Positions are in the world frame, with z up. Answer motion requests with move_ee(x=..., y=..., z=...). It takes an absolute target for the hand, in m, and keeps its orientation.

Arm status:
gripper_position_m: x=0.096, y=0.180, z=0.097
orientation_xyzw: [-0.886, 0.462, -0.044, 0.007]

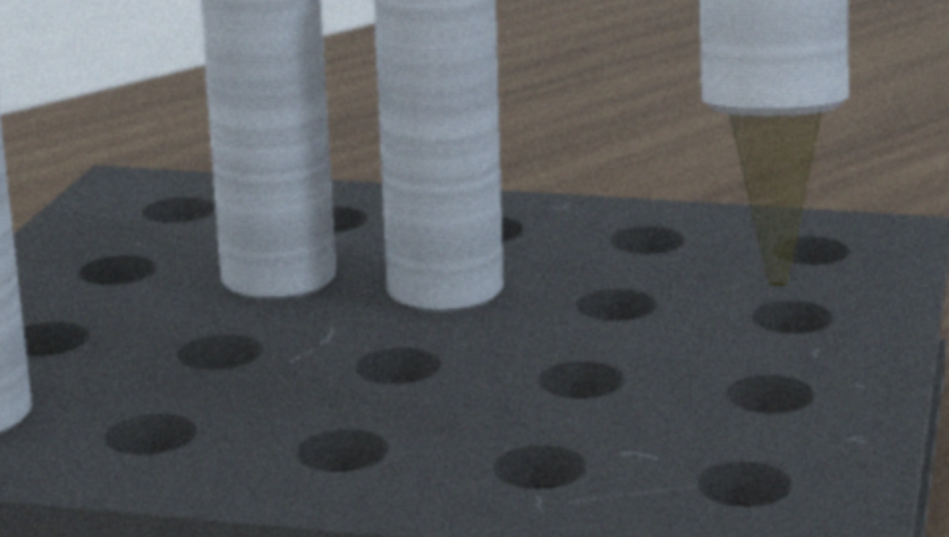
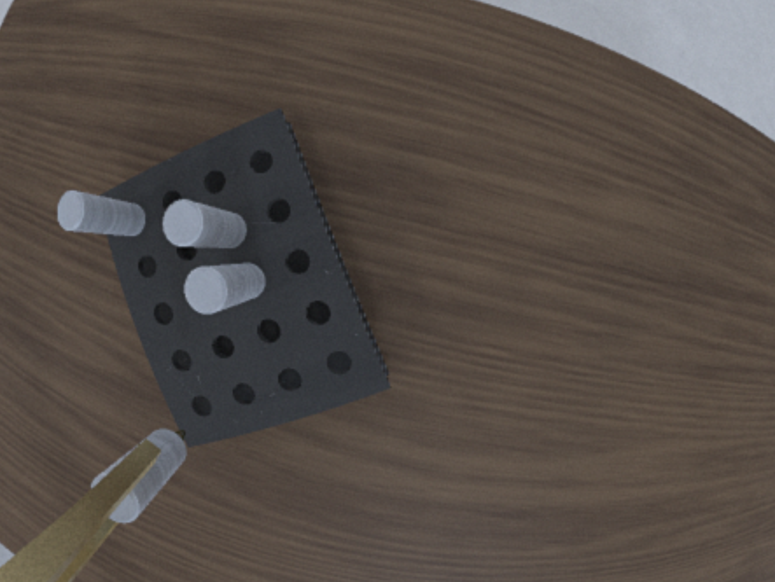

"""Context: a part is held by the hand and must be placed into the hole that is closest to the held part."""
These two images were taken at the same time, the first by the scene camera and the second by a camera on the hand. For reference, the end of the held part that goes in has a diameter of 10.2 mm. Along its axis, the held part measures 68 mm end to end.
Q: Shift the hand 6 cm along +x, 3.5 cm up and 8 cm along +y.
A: move_ee(x=0.156, y=0.260, z=0.132)
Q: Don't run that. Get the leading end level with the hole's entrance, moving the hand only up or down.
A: move_ee(x=0.096, y=0.180, z=0.072)
